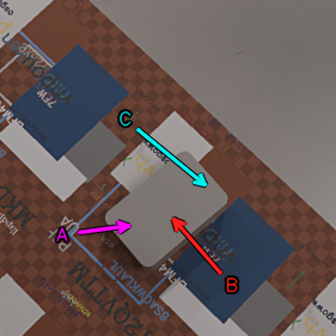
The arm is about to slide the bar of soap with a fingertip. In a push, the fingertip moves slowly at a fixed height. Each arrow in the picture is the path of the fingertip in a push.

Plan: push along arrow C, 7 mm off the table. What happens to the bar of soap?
It slides, and turns clockwise by about 35° (seen from above).
